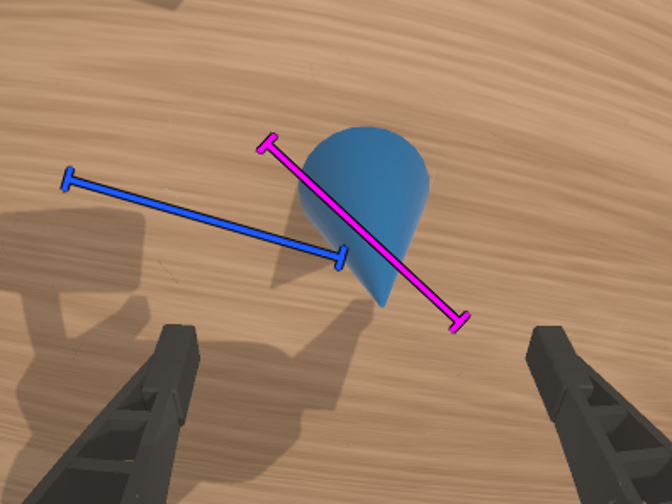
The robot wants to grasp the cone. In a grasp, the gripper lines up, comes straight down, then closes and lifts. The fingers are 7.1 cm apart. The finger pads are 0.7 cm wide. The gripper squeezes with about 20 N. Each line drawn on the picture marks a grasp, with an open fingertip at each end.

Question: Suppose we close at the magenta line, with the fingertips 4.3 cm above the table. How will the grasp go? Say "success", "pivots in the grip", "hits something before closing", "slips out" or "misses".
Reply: success
